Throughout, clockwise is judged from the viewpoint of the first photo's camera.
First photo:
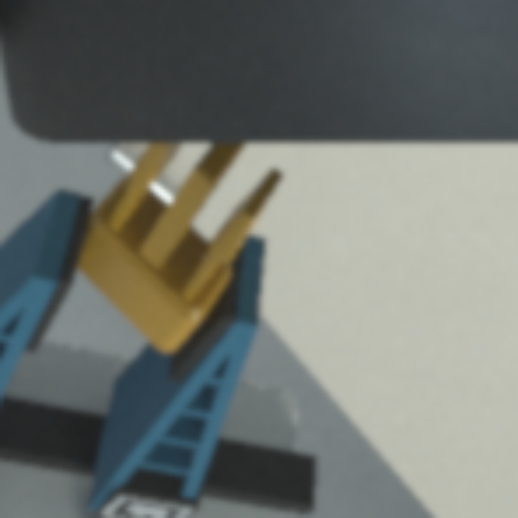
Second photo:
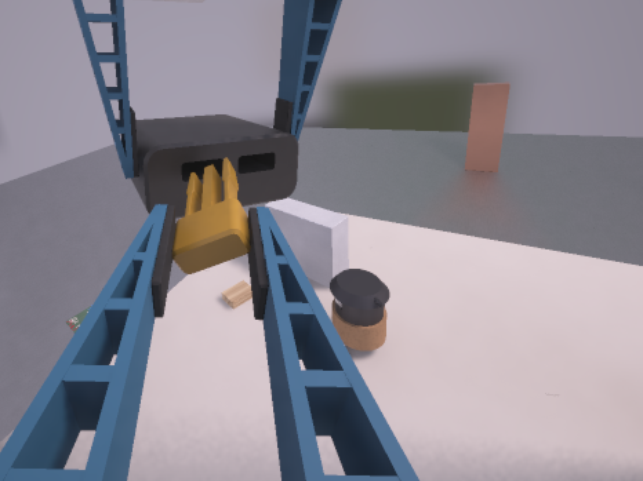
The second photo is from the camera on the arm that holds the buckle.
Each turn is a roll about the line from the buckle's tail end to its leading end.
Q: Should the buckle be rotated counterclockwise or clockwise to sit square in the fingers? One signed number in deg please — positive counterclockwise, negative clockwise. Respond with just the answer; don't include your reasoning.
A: 28.7
